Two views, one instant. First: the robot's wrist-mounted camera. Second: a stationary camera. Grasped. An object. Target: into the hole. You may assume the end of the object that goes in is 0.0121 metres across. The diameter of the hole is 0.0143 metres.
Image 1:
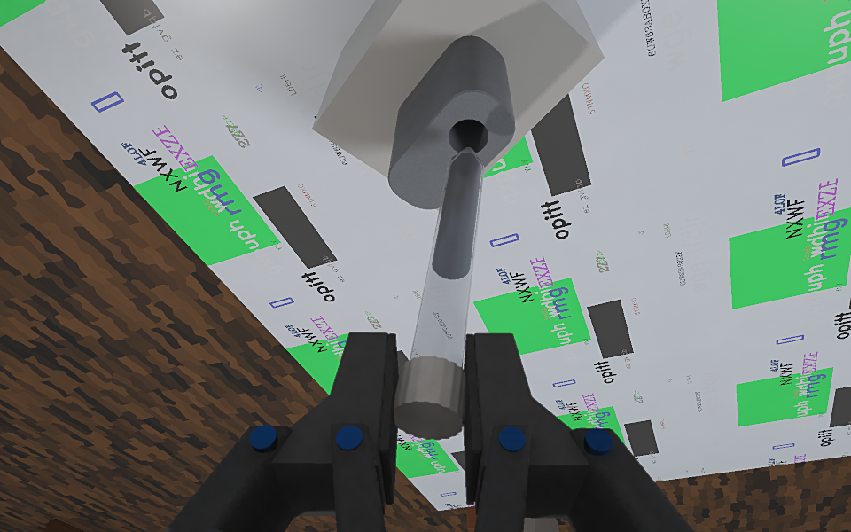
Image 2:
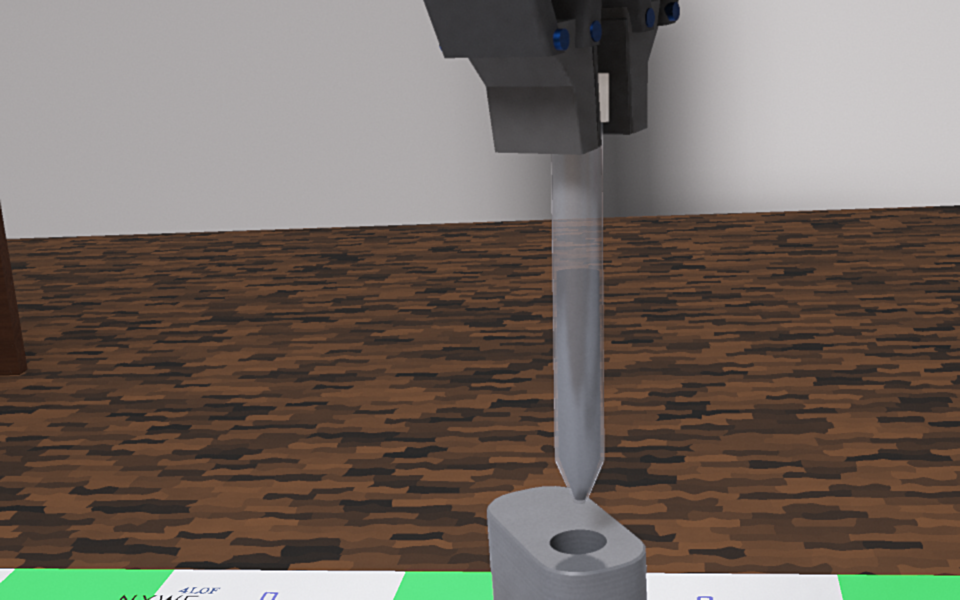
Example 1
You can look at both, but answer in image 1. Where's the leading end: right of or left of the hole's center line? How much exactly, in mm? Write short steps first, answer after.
Leading end at [468, 150], hole at [468, 137]
Gap along the axis ≈ 10.7 mm
Pushed straight in, it lands at [468, 134]
Its miss has a component of 0.2 px left
Scale that way ≈ 2.81 px/mm
Offset = 0.2 / 2.81 = 0.1 mm
So: 0.1 mm left

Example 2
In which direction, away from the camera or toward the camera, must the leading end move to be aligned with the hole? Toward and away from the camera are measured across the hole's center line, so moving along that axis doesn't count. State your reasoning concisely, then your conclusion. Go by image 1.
Image 1: leading end at [468, 150], hole at [468, 137]
Image 2: leading end at [580, 502], hole at [578, 541]
Let g be the gap along the axis, d the offset away from image 1's camera, and s the offset to the right in image 1
s ≈ -0.1 mm
In image 1 it looks 4.5 mm out along the axis: 0.5 g + 0.86 d = 4.5
In image 2 it looks 9.6 mm out along the axis: 0.91 g + 0.17 d - 0.39 s = 9.6
Solving: g = 10.7 mm, d = -1.0 mm
So: Away

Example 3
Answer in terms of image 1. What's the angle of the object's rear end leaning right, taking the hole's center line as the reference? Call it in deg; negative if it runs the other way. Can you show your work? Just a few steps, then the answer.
Leading end at [468, 150]
50 mm back along its center line: [453, 248]
If it were straight, that would be at [472, 248]
The difference has a component of 18.5 px left
At about 3.64 px/mm, that's 18.5 / 3.64 = 5.1 mm
Its rear end leans asin(5.1 / 50) = 6° that way, so its leading end points right
So: -6

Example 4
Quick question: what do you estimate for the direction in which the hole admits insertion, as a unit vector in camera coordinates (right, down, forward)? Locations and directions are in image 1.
[0.04, -0.69, 0.72]

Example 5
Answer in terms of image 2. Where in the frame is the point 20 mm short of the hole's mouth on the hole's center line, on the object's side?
[574, 466]

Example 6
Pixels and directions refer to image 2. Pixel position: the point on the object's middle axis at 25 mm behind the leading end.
[579, 402]

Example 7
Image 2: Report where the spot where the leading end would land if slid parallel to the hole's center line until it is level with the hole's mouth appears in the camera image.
[582, 542]
